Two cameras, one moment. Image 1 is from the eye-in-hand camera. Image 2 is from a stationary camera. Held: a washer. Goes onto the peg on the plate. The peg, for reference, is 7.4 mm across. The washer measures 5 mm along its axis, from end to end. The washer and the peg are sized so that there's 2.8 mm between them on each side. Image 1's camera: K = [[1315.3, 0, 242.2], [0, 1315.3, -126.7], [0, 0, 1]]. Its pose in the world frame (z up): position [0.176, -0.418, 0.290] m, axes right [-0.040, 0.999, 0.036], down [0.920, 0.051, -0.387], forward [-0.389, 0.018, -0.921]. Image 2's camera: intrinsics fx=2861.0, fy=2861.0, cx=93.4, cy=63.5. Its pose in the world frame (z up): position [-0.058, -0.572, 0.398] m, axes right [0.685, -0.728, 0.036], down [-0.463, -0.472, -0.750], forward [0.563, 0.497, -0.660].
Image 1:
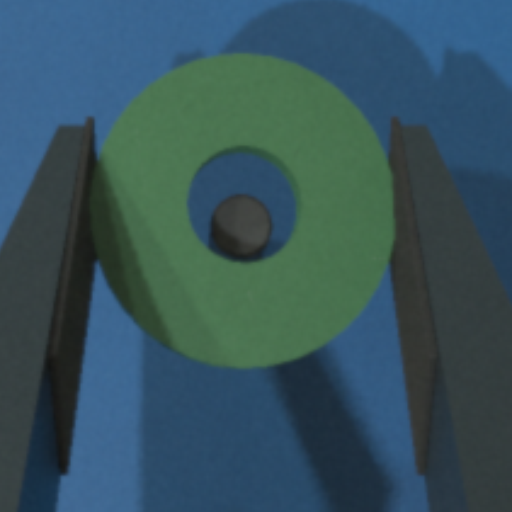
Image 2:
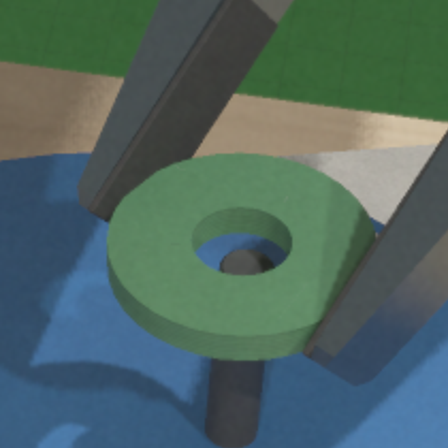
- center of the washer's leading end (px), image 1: (240, 209)
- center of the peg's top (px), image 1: (241, 225)
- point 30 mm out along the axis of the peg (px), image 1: (252, 181)
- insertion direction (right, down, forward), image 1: [-0.04, 0.39, 0.92]
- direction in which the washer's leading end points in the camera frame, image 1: [-0.10, 0.38, 0.92]
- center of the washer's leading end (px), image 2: (241, 267)
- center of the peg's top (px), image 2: (247, 266)
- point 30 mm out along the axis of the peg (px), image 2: (264, 96)
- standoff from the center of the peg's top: 1 mm
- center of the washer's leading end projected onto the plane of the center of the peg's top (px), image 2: (240, 273)
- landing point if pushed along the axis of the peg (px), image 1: (240, 211)

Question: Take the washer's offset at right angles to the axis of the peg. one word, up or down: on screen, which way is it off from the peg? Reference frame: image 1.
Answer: up

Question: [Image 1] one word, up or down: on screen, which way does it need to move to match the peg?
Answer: down

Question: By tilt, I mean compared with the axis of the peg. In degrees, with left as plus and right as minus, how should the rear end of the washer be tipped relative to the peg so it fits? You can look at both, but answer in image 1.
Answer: +3°

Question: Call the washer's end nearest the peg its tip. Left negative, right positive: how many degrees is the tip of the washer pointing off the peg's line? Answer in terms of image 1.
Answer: -3°

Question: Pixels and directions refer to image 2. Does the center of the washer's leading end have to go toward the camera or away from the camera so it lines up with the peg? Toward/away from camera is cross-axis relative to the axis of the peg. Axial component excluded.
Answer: away

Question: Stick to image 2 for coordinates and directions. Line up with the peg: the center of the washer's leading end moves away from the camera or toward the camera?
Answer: away
